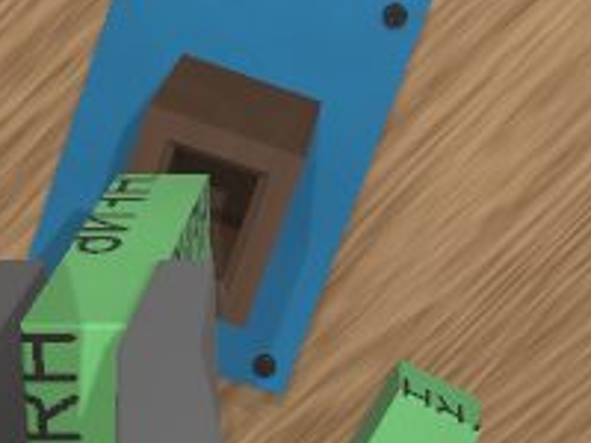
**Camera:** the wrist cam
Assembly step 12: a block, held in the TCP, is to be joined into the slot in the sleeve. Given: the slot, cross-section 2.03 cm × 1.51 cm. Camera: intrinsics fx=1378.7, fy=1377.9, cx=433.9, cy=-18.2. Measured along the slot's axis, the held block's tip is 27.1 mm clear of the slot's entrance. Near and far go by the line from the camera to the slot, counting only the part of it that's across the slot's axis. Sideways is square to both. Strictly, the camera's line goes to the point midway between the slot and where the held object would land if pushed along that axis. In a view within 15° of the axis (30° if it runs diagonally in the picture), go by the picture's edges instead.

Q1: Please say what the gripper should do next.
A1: Twist the block 20° clockwise, as seen from its rear end. Move the block 3.6 mm to the right and 8.0 mm away from the viewer. Then guide it straight in.
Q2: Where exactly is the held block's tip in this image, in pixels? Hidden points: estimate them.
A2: (165, 232)
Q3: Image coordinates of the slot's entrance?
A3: (197, 218)
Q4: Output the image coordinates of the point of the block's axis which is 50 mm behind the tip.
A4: (83, 400)
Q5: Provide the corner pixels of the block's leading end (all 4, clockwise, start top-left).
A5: (121, 176), (205, 176), (209, 287), (126, 287)
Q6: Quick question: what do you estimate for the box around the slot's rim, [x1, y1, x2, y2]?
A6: [137, 150, 258, 284]
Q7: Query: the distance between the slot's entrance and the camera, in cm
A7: 24.1 cm
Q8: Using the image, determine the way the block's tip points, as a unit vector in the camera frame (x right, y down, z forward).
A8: [0.00, -0.20, 0.98]
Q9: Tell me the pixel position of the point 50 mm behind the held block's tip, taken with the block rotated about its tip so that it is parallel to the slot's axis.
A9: (82, 403)
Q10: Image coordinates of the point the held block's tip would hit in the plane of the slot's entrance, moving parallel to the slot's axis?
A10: (196, 169)
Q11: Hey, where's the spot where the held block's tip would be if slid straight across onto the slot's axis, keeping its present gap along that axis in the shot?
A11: (167, 286)
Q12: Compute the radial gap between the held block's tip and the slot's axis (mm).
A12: 8.8 mm
